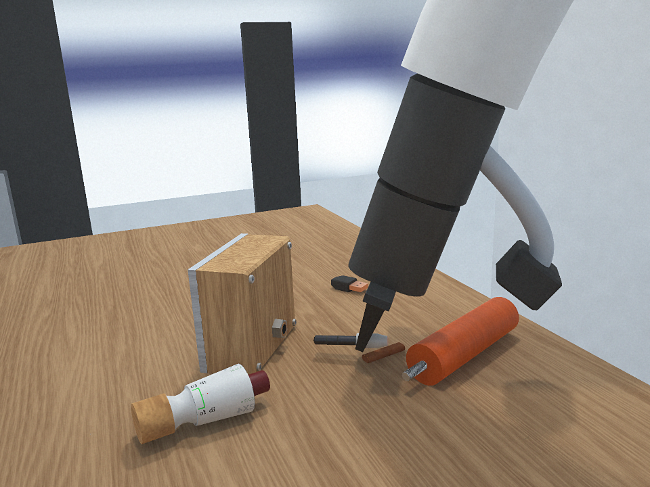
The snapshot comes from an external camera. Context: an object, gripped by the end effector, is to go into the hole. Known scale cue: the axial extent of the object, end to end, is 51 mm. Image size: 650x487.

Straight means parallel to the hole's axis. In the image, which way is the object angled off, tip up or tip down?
Tip down

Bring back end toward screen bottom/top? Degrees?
Toward screen bottom, 5°

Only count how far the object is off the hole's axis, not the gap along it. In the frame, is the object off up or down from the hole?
down

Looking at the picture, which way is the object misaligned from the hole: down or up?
Down

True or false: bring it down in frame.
False
